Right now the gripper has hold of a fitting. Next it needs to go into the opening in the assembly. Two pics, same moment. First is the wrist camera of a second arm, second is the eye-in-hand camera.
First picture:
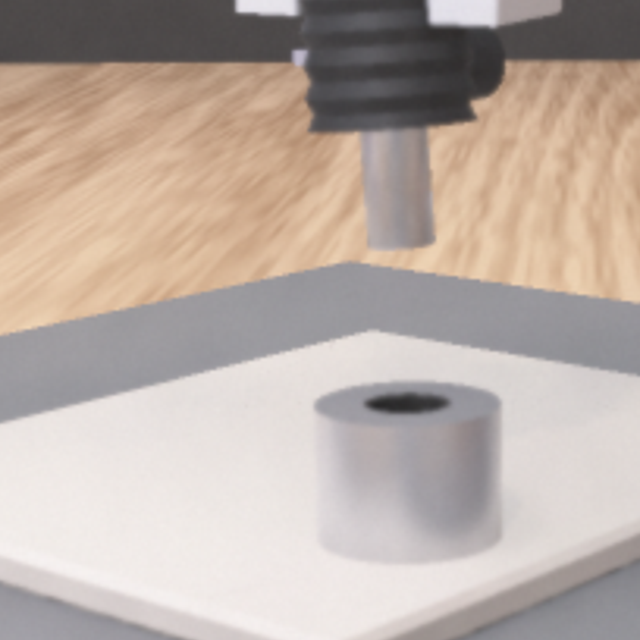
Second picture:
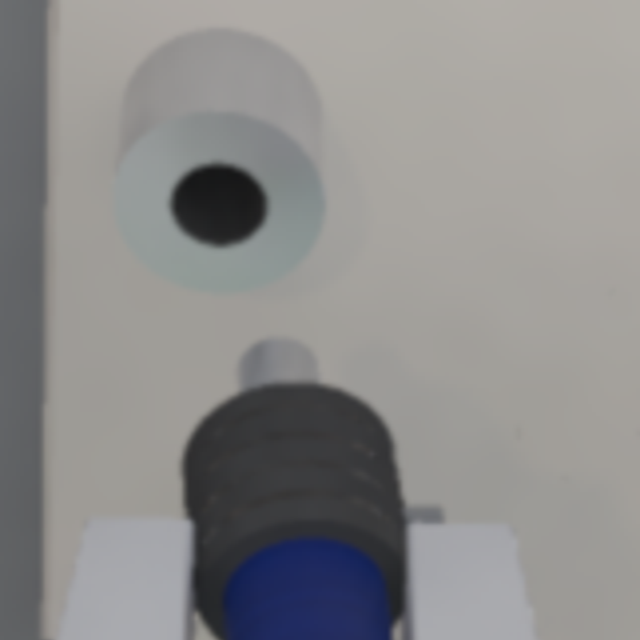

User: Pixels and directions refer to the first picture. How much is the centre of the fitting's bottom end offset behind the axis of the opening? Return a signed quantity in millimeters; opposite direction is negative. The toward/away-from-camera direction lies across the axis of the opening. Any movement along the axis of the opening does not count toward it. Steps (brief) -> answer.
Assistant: The first picture: tip at (401, 246), opening at (407, 403)
The second picture: tip at (277, 368), opening at (219, 205)
Let g be the gap along the axis, d the offset away from the first picture's camera, and s the offset to the right in the first picture
s ≈ -0.3 mm
In the first picture it looks 13.7 mm out along the axis: 0.97 g + 0.24 d = 13.7
In the second picture it looks 4.7 mm across the axis (right is positive): 0.63 d - 0.77 s = 4.7
Solving: g = 12.4 mm, d = 7.1 mm
Final answer: 7.1
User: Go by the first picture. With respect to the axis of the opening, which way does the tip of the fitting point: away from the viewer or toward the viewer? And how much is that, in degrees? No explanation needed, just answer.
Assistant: 3 deg toward
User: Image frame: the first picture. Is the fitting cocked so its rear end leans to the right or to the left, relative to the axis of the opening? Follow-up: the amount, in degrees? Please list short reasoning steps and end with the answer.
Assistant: Tip at (401, 246)
20 mm back along its center line: (385, 17)
If it were straight, that would be at (398, 17)
The difference has a component of 13.4 px to the left
At about 11.57 px/mm, that's 13.4 / 11.57 = 1.2 mm
Its rear end leans asin(1.2 / 20) = 3° that way, so its tip points to the right
Final answer: 3 deg left
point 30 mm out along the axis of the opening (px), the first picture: (402, 51)
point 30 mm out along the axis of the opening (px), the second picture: (208, 470)
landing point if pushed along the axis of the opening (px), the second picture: (277, 267)
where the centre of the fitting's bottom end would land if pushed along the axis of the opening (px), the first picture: (403, 383)
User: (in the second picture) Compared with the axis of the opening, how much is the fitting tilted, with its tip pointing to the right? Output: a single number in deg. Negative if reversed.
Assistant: -5
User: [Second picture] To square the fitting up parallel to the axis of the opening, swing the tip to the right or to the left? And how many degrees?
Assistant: 5 deg right
